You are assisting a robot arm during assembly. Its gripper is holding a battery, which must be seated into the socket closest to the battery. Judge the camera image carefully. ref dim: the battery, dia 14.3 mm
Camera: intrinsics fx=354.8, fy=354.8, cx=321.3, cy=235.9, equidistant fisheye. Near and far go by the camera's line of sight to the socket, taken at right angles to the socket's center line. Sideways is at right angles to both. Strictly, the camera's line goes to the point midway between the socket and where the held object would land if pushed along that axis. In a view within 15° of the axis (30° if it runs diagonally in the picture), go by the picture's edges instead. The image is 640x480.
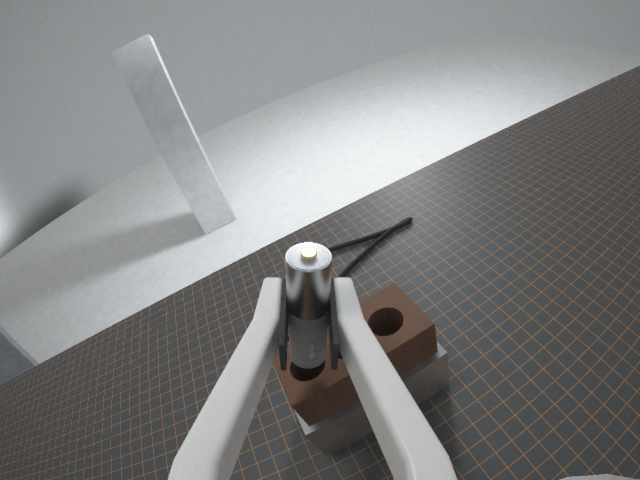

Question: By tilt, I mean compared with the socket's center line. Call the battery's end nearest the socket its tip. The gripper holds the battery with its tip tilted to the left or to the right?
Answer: The tip is tilted to the left.
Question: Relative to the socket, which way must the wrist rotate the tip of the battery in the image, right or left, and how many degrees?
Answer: Right, 17.5 degrees
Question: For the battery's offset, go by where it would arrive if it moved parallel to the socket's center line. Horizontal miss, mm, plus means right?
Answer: 2.6 mm
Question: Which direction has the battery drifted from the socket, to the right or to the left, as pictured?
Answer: It has drifted to the right.
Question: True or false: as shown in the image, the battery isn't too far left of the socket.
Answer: True
